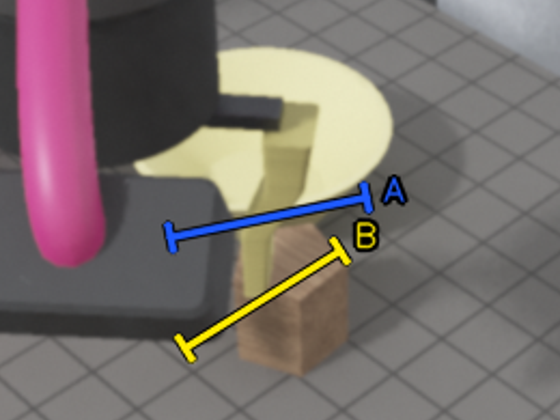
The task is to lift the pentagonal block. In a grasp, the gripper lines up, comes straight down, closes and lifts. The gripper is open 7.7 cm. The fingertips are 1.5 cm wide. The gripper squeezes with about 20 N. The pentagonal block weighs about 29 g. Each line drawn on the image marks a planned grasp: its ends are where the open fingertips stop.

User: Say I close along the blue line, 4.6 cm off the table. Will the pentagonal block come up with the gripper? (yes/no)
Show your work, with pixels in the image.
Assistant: Open fingertips: [170, 237] and [366, 197]
Way in: clear.
Between the pads: nothing. They close 0.5 cm short of it.
Answer: no
